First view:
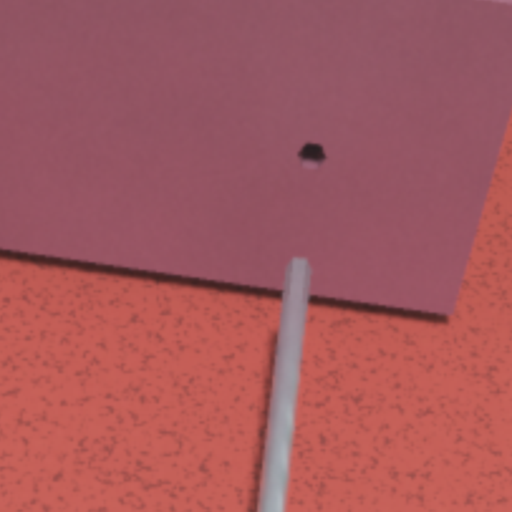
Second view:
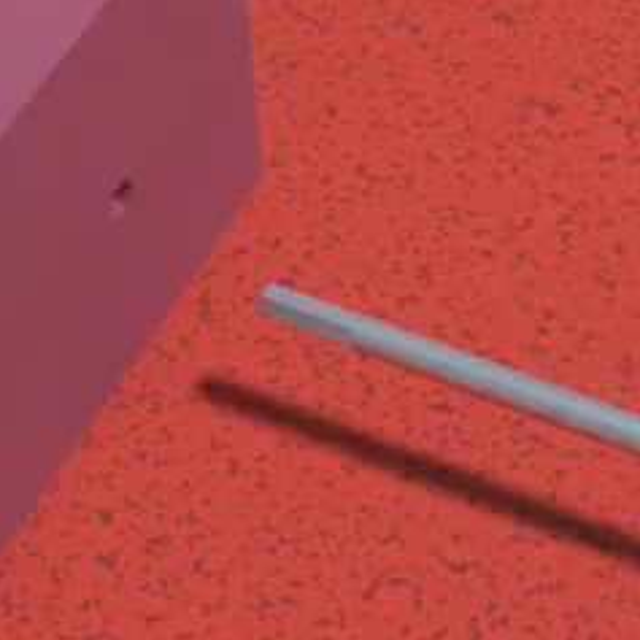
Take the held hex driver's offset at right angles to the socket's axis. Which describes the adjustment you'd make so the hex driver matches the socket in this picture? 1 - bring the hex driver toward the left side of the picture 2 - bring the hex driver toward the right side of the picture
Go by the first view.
2

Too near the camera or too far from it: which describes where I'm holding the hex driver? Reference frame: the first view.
Too far from it.
